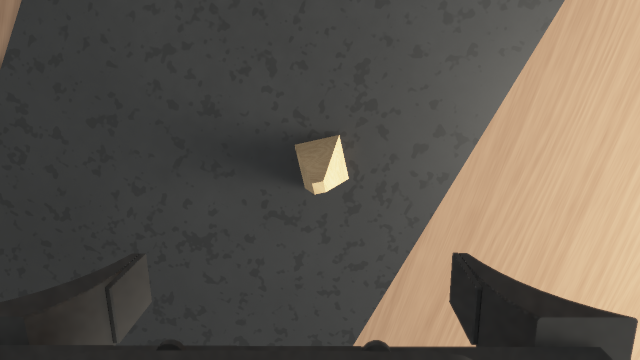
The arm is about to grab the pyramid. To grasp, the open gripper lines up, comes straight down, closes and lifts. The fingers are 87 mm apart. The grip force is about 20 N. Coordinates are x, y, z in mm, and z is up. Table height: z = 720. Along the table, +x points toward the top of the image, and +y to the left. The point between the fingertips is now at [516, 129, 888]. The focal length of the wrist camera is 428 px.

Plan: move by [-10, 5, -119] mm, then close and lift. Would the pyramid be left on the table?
No

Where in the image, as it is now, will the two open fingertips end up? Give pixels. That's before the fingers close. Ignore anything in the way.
[229, 196] and [383, 195]

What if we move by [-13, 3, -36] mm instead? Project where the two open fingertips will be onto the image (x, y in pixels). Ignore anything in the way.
[184, 264] and [413, 263]

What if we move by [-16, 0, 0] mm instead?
[154, 325] and [446, 326]
